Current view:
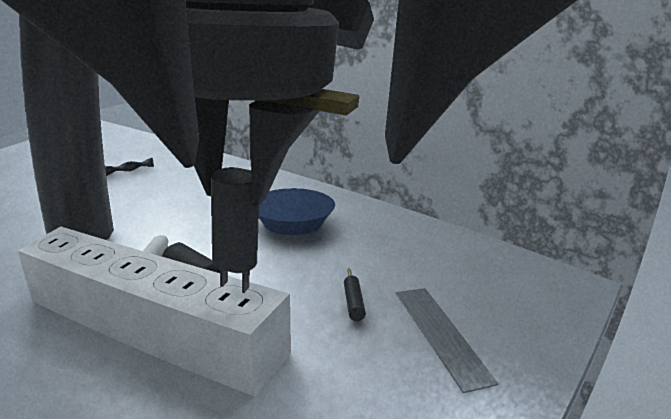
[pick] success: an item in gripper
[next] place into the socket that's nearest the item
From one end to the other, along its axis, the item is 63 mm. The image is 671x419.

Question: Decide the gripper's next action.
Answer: Tilt the item's tail end 3 deg left and 3 deg away from the camera, pivoting on its tip. Twist it 6 deg clockwise, as seen from its tail end. Shift the item 1 mm left and 4 mm away from the camera. Then slide it straight in.
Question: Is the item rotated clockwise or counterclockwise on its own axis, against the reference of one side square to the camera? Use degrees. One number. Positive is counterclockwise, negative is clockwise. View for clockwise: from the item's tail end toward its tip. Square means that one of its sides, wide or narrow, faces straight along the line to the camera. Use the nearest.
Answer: -27
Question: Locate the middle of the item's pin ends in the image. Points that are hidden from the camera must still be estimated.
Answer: (234, 287)
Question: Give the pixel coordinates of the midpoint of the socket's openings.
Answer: (234, 299)
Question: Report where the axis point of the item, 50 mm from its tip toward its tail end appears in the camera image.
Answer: (235, 200)
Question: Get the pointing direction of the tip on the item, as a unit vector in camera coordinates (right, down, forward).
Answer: [-0.11, 0.84, 0.53]
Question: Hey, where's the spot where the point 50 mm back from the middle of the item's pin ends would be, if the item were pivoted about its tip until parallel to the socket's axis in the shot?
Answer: (228, 198)
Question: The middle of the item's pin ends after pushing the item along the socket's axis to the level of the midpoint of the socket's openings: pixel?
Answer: (236, 303)
